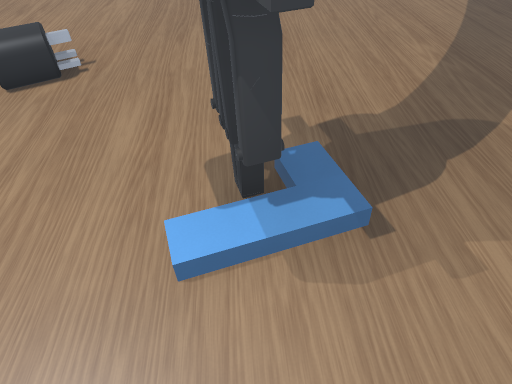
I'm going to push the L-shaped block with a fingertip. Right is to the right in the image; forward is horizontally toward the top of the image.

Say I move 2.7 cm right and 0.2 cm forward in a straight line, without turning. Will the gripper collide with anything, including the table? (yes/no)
yes
